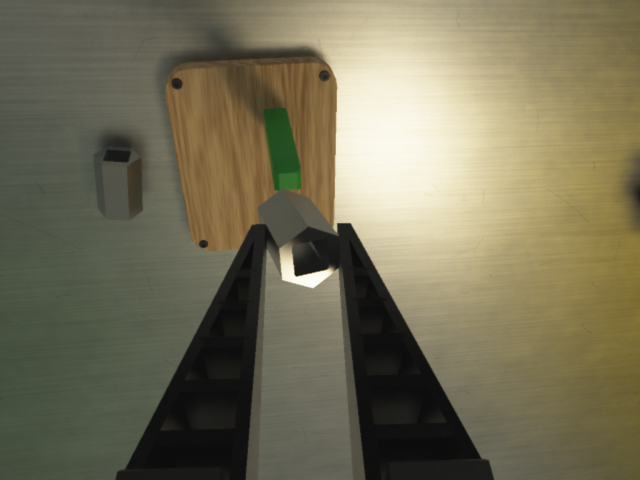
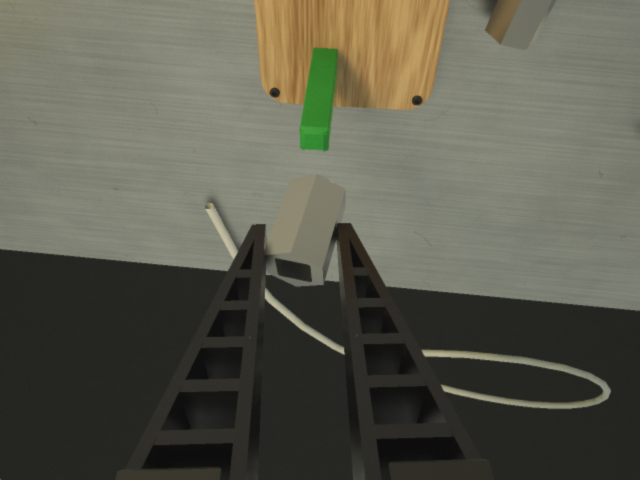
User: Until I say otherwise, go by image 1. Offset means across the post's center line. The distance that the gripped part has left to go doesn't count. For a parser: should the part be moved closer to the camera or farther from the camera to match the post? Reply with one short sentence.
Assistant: It should be moved farther from the camera.

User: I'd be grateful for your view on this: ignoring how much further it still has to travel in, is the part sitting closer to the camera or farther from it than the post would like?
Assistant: closer

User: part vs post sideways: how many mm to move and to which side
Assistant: 3 mm, right

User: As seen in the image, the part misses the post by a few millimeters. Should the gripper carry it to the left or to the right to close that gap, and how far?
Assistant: To the right, 3 mm

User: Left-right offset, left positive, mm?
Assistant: 3 mm

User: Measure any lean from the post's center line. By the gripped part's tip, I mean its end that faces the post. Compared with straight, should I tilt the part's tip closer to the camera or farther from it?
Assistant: Closer to the camera.

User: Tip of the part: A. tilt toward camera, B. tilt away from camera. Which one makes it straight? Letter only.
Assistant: A

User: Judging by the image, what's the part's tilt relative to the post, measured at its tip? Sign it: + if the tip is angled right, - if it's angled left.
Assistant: -11°

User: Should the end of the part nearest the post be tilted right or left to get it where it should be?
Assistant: right
